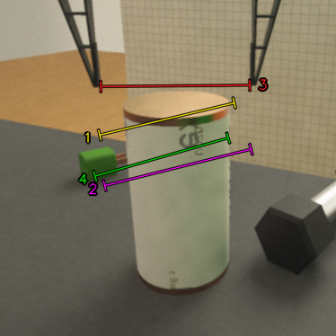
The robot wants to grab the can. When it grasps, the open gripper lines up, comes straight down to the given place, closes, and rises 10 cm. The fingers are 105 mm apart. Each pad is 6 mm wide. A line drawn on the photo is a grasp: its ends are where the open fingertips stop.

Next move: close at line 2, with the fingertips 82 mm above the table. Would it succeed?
Yes.
